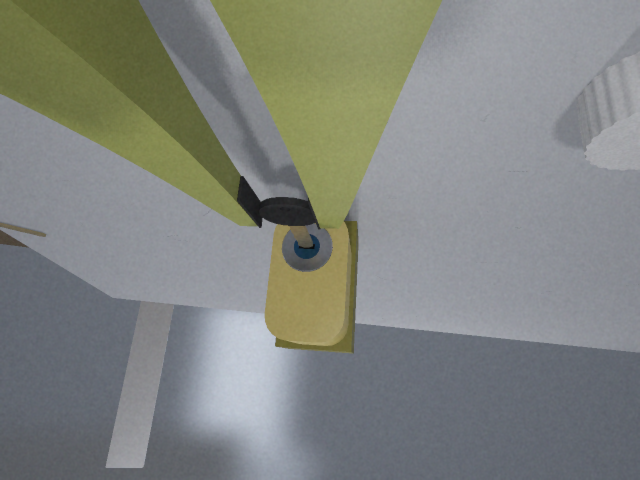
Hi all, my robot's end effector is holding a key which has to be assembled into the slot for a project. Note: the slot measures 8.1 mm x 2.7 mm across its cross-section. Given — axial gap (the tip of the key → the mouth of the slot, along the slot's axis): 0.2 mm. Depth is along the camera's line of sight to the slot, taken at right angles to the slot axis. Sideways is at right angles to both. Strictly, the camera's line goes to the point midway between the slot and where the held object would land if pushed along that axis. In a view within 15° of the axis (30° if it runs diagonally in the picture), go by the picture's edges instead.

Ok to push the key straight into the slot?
Yes. It's lined up and straight, so guide it straight in.
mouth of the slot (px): (306, 246)
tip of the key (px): (306, 245)
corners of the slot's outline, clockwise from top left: (299, 243), (314, 244), (314, 249), (298, 248)
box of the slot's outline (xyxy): [298, 243, 314, 249]
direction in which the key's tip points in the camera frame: [0.12, 0.31, 0.94]
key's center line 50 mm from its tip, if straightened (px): (286, 207)
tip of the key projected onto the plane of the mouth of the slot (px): (306, 245)
